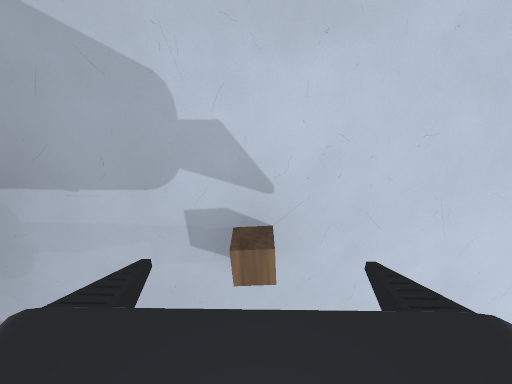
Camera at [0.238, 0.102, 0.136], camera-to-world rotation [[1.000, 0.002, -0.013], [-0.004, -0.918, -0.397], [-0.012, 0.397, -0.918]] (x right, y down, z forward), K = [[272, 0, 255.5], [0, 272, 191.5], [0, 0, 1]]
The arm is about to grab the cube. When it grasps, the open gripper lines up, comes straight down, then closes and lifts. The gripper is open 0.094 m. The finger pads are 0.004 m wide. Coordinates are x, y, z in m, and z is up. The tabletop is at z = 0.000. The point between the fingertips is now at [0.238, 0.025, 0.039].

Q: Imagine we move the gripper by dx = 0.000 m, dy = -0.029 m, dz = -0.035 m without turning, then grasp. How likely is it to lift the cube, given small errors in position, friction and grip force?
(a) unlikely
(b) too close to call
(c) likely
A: b

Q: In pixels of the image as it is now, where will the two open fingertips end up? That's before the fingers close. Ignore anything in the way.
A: [181, 264] and [337, 266]

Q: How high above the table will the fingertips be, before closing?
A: 0.003 m
